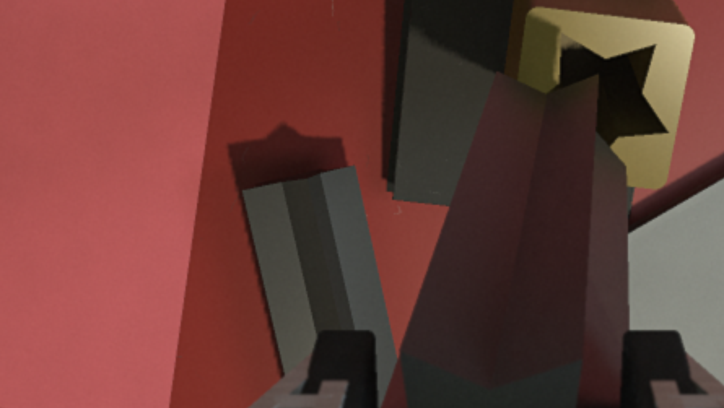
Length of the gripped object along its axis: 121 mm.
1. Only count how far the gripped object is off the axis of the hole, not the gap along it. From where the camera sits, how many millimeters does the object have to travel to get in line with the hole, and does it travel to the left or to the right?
13 mm, to the right
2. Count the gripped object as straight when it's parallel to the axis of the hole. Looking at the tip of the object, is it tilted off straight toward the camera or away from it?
Away
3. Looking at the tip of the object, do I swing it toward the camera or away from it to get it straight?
Toward
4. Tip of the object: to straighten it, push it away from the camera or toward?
Toward
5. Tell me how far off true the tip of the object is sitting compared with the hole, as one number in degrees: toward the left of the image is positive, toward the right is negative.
-5°
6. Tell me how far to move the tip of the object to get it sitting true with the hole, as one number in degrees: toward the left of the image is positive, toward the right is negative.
5°
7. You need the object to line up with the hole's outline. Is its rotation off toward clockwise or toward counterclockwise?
It's off toward counterclockwise.
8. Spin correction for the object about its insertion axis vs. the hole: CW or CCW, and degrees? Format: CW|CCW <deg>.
CW 7
